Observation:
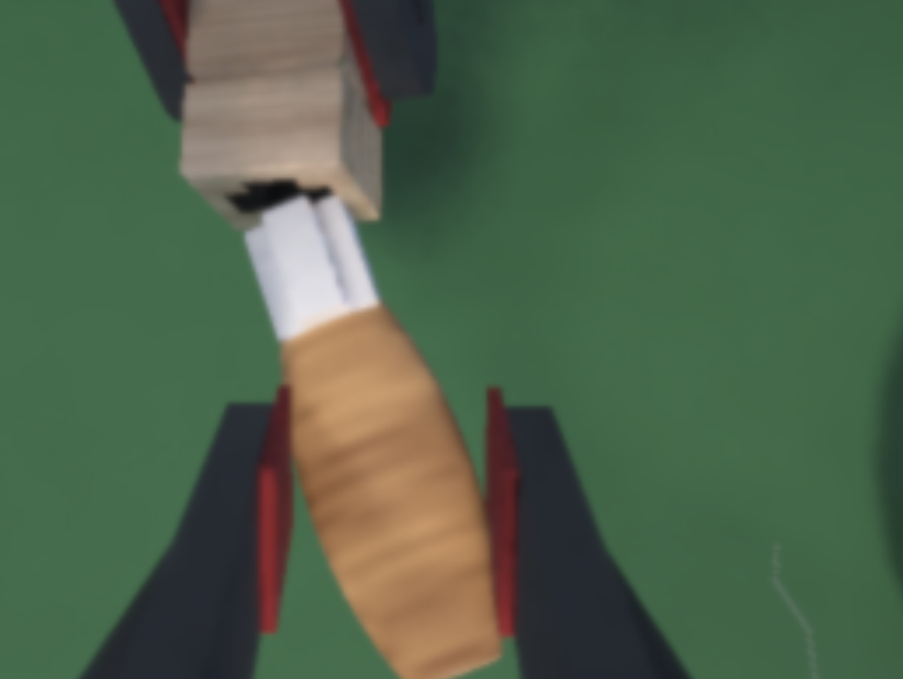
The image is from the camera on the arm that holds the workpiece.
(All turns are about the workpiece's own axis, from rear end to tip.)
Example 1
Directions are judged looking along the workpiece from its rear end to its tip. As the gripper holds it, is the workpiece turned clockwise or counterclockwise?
Counterclockwise
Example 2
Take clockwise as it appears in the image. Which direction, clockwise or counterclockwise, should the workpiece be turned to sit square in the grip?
Clockwise
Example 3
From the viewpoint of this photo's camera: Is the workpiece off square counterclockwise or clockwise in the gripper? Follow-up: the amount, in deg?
Counterclockwise, 13°
